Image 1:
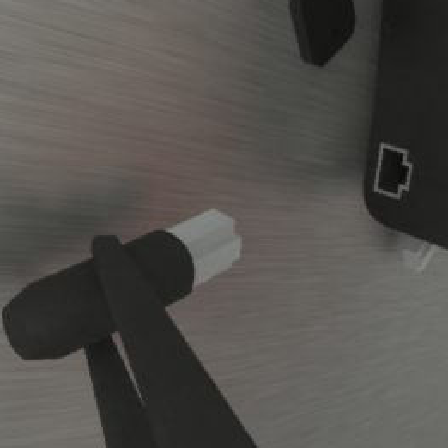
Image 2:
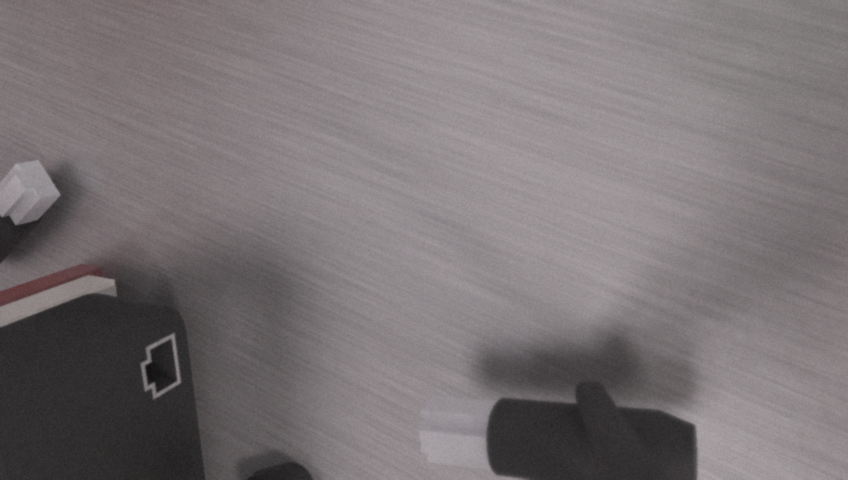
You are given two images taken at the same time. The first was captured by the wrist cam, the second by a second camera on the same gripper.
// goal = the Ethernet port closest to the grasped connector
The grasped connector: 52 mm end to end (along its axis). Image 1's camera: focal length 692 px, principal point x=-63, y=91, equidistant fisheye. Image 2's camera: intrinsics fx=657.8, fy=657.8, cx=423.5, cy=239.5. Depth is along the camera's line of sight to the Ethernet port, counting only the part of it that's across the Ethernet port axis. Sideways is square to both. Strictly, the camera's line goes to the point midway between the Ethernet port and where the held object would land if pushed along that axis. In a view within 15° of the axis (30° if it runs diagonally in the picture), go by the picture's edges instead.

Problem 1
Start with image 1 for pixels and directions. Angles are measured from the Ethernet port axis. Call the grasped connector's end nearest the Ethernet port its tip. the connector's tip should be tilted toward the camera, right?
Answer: no

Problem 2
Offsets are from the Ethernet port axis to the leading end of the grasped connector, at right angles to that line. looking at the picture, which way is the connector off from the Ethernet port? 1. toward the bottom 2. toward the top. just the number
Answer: 1

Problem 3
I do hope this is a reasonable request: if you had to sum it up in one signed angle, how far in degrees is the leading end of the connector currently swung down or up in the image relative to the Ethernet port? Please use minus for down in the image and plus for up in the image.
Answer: +6.3°
